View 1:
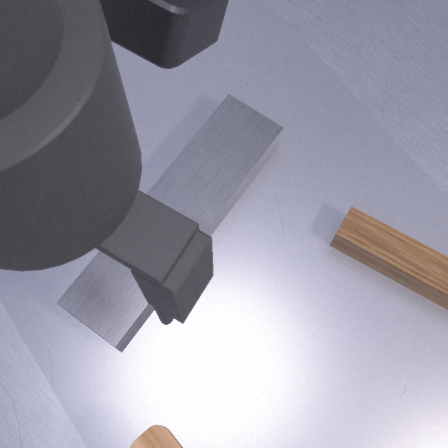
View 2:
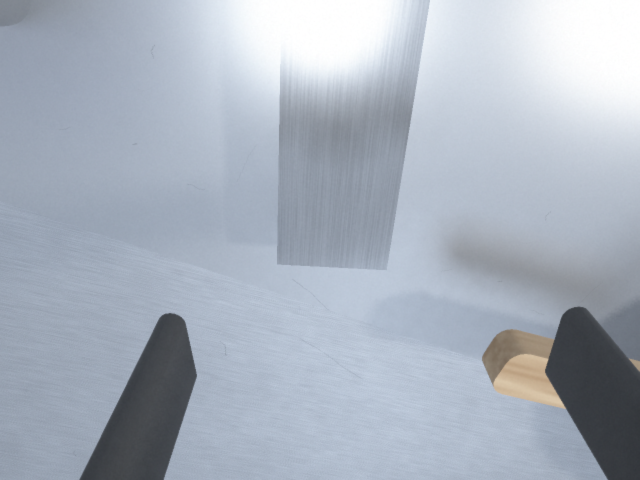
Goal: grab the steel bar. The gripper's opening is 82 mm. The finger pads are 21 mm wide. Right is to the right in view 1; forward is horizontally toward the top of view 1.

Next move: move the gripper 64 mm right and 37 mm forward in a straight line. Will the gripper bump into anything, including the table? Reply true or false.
false
